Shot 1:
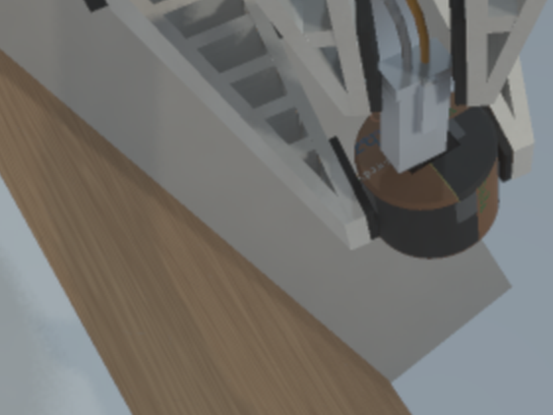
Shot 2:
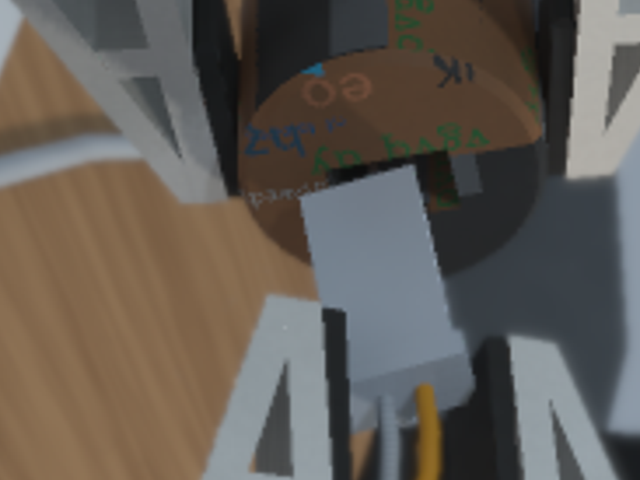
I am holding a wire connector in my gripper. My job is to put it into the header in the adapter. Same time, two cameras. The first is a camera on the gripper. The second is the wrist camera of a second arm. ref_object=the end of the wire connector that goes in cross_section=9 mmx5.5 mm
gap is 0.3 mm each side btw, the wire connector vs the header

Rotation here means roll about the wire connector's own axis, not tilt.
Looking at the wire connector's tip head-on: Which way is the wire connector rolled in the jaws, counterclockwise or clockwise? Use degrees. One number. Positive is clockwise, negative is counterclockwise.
30
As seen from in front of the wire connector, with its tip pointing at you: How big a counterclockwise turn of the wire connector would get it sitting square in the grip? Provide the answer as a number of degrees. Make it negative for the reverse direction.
30
